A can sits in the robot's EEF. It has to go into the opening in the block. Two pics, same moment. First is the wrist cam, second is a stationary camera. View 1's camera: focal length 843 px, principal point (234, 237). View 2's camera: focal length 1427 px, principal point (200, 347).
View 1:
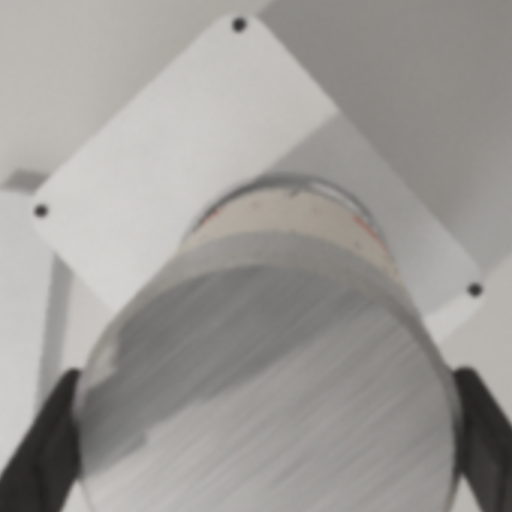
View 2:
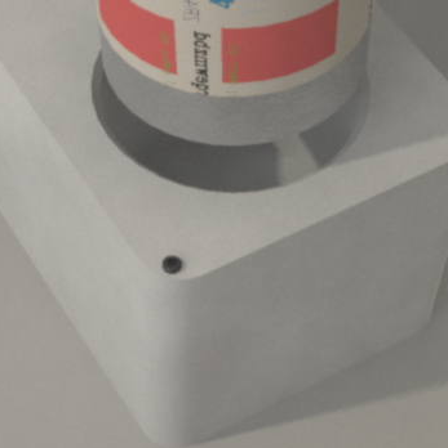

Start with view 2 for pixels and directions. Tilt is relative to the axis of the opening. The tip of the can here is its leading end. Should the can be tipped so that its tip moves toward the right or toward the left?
Its tip should move toward the left.

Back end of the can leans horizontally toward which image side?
Left

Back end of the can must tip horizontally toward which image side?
Right
